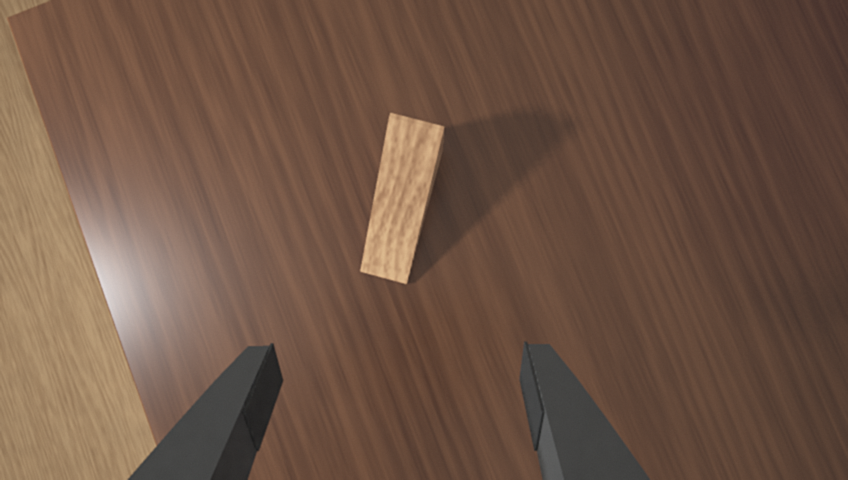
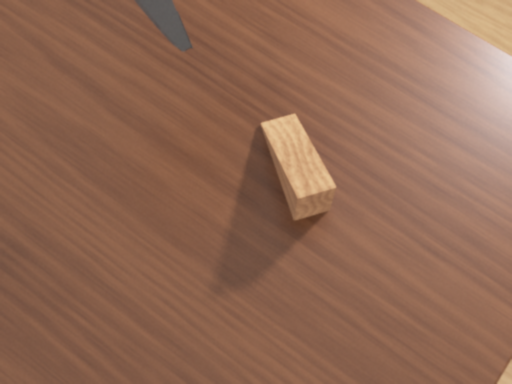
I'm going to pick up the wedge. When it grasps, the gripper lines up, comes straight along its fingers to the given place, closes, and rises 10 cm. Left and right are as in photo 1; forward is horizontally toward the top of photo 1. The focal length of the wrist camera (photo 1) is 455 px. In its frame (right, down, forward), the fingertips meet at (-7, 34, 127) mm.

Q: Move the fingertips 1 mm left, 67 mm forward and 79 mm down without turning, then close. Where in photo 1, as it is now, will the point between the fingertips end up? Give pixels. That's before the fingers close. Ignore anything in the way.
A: (410, 178)

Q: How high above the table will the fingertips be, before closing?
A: 34 mm

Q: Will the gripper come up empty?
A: Yes

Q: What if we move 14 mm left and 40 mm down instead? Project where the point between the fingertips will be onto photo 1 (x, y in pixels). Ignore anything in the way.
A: (370, 338)

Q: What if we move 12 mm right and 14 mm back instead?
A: (443, 413)

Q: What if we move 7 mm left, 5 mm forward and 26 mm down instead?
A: (386, 328)

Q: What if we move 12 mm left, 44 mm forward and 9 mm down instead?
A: (361, 209)
